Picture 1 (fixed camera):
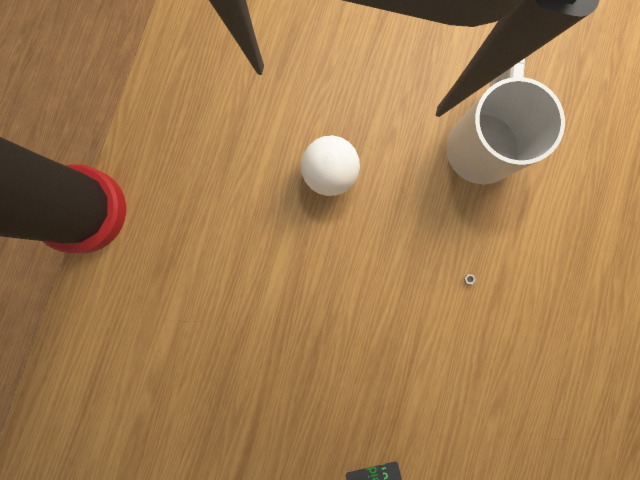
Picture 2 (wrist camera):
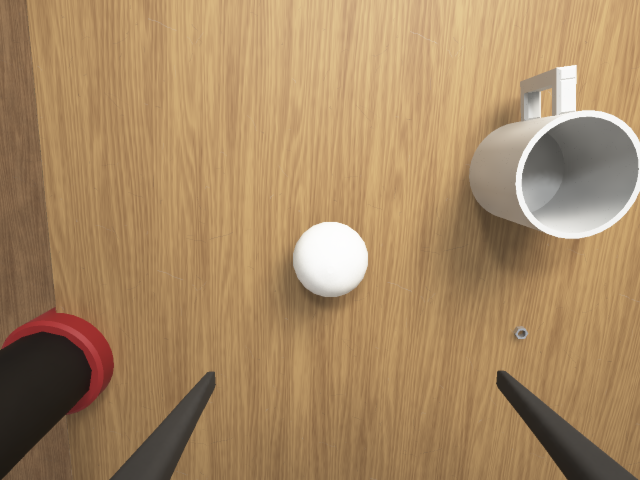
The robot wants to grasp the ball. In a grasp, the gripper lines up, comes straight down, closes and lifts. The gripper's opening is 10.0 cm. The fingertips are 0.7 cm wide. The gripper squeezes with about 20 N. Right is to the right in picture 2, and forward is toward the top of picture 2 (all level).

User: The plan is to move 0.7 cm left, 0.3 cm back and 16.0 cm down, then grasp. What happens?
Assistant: It's held firmly, and lifts cleanly.

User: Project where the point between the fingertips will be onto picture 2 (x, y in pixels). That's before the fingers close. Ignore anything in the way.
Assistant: [329, 265]

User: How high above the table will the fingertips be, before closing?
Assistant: 3.6 cm
